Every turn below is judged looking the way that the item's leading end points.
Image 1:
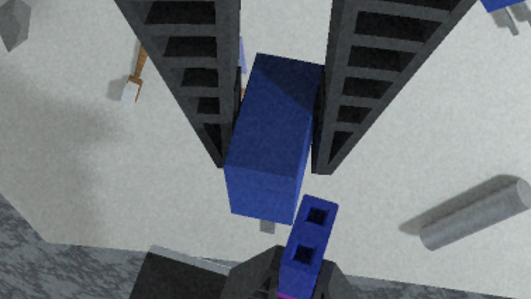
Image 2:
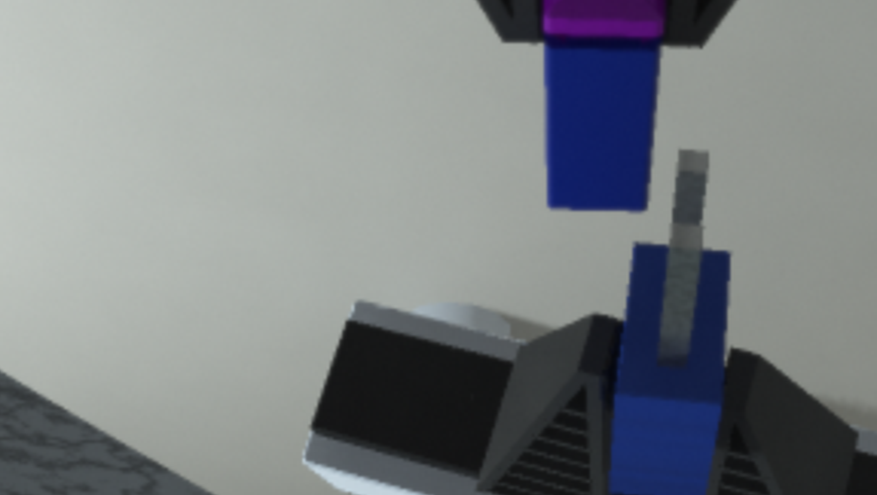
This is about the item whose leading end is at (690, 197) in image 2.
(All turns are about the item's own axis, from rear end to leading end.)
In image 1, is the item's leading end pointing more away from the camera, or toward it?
Away

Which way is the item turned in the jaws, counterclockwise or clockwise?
Clockwise
